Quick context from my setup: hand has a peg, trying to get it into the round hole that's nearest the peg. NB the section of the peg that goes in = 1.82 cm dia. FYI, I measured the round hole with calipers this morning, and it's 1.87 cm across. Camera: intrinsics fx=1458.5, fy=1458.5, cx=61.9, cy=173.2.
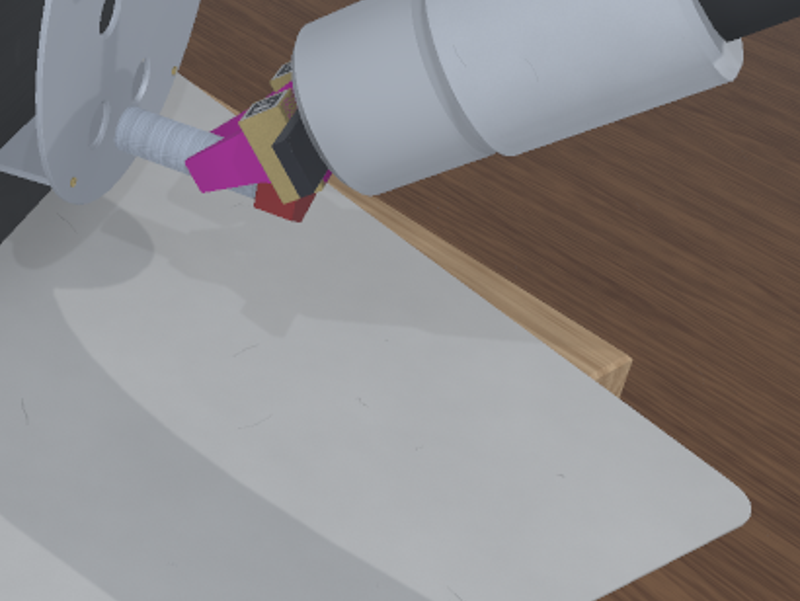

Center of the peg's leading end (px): [126, 127]
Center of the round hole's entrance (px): [99, 124]
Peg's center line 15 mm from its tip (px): [159, 139]
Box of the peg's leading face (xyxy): [114, 105, 137, 149]
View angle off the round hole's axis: 72°
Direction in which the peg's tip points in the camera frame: [-0.85, -0.32, 0.42]
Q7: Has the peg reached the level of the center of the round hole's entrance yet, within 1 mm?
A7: No
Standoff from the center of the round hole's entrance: 11.8 mm
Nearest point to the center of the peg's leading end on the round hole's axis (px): [126, 132]
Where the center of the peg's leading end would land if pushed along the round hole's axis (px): [98, 120]
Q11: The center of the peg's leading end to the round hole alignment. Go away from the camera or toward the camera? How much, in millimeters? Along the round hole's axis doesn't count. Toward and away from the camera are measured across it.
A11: Hard to tell from this view: probably between 1.0 mm toward and 11.0 mm away. A closer look or another angle would help.
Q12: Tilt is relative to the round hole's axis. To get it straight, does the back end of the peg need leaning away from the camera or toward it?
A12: Away from the camera
